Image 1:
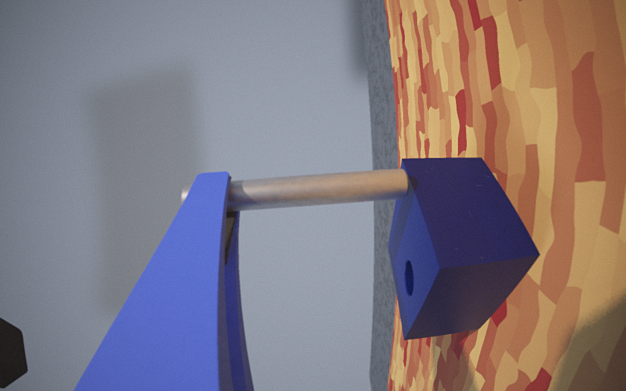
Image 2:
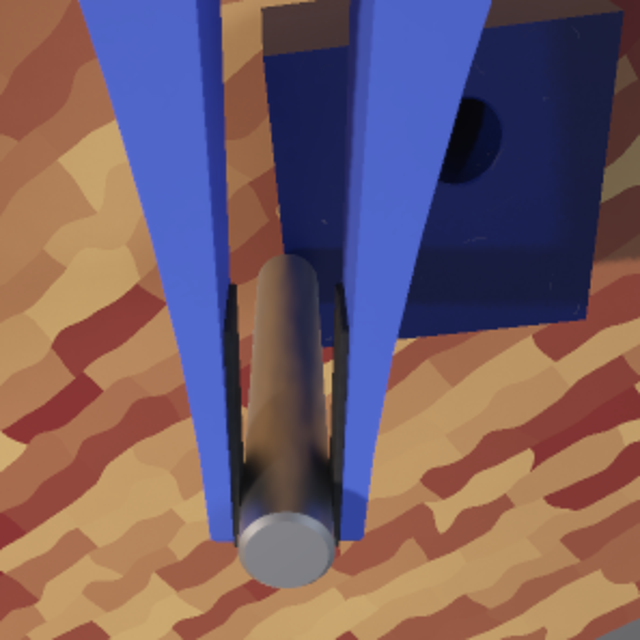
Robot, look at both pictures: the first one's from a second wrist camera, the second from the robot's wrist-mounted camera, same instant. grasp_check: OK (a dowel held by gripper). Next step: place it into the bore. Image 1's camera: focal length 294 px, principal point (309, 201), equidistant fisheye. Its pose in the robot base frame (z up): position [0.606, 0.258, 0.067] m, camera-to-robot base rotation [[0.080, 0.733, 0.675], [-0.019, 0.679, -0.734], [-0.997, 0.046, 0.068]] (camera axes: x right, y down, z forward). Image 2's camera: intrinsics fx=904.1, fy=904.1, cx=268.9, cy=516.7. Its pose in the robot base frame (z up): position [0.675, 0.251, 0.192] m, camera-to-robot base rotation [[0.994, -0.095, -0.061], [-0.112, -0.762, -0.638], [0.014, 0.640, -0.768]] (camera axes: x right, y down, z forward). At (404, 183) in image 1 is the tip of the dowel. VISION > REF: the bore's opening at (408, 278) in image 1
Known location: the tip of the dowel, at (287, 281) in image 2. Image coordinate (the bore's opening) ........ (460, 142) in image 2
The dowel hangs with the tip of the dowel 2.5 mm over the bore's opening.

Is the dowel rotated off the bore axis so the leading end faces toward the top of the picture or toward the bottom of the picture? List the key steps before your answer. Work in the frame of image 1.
Leading end at (404, 183)
50 mm back along its center line: (263, 193)
If it were straight, that would be at (265, 190)
The difference has a component of 4.9 px toward the bottom of the picture
At about 2.79 px/mm, that's 4.9 / 2.79 = 1.8 mm
Its back end leans asin(1.8 / 50) = 2° that way, so its leading end points toward the top of the picture
Answer: Up
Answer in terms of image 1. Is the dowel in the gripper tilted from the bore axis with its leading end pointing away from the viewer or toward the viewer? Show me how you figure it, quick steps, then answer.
If it were straight, the dowel would be seen about 75° from end-on
It's seen about 72° from end-on
Its back end leans 75 - 72 = 3° toward the viewer, so its leading end points away from the viewer
Answer: Away
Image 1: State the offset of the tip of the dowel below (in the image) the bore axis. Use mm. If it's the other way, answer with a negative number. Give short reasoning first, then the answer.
Leading end at (404, 183), bore at (408, 278)
Gap along the axis ≈ 2.5 mm
Pushed straight in, it lands at (411, 183)
Its miss has a component of 95.0 px toward the top of the picture
Scale that way ≈ 2.69 px/mm
Offset = 95.0 / 2.69 = 35.3 mm
Answer: -35.3
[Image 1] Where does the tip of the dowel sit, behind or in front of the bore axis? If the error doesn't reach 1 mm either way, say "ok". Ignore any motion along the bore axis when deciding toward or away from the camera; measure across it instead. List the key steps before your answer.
Image 1: leading end at (404, 183), bore at (408, 278)
Image 2: leading end at (287, 281), bore at (460, 142)
Let g be the gap along the axis, d the offset away from image 1's camera, and s the offset downward in image 1
s ≈ -35.3 mm
In image 1 it looks -1.6 mm out along the axis: 0.97 g + 0.25 d + 0.04 s = -1.6
In image 2 it looks 3.5 mm out along the axis: 0.36 g + 0.87 d - 0.34 s = 3.5
Solving: g = 2.6 mm, d = -10.8 mm
Answer: In front
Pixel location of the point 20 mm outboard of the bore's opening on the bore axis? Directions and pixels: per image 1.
(358, 281)
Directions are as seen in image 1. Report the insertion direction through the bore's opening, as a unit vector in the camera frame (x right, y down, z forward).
[1.00, -0.05, -0.07]
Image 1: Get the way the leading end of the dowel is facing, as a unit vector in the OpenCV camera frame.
[1.00, -0.07, 0.00]
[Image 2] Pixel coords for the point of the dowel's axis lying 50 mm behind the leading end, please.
(286, 421)
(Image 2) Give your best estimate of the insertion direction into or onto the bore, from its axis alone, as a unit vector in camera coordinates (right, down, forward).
[-0.01, -0.64, 0.77]
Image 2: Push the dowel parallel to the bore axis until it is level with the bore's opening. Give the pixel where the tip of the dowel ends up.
(286, 275)
